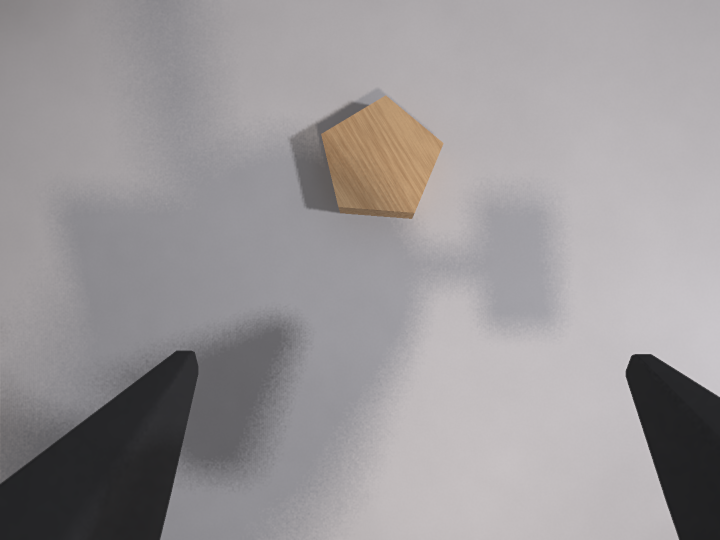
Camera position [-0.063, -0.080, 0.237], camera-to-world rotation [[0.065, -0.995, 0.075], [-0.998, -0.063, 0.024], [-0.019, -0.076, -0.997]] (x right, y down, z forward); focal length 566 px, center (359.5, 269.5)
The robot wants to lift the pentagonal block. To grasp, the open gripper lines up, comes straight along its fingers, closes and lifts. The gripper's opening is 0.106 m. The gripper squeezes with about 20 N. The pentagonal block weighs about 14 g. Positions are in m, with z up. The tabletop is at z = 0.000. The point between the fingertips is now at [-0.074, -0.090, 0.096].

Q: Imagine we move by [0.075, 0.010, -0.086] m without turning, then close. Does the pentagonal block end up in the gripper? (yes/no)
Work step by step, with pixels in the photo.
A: Open fingertips: [252, 157] and [512, 158]
Their height above the table: 0.010 m
Way in: clear.
The fingers overlap it by 0.009 m from their tips.
Width at the pads: 0.046 m
Once gripped, the pads press on it about 20° from head-on.
Weight: about 14 g
Center of mass: [380, 163]
The pads can hold that.
Answer: yes

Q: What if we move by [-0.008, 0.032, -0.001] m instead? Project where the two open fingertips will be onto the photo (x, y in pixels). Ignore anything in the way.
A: [68, 385] and [495, 389]

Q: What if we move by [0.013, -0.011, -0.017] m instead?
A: [258, 310] and [640, 312]
